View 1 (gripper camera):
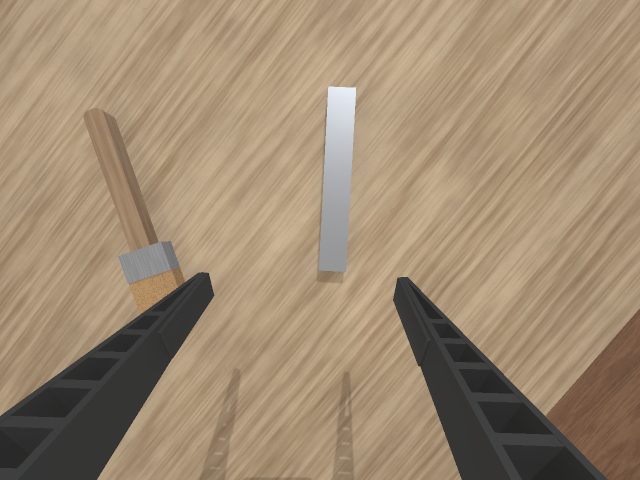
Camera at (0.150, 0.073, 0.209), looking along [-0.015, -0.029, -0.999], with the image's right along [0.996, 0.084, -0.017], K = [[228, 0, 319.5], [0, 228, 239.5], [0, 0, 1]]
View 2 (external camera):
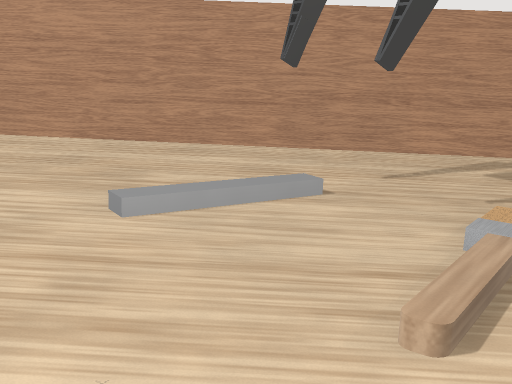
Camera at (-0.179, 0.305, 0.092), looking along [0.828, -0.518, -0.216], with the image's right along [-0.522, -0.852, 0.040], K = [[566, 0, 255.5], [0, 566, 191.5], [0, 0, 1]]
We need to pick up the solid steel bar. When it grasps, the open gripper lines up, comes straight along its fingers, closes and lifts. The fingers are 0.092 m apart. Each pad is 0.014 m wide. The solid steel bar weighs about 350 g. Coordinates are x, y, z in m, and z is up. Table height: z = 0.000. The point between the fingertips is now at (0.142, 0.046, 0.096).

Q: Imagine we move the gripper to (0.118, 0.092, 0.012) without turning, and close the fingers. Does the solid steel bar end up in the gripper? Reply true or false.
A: false

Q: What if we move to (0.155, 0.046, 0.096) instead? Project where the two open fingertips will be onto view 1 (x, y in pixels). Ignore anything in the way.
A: (238, 286) and (421, 291)

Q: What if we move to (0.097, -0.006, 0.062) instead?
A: (164, 344) and (303, 348)

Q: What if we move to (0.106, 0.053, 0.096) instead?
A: (142, 265) and (324, 269)
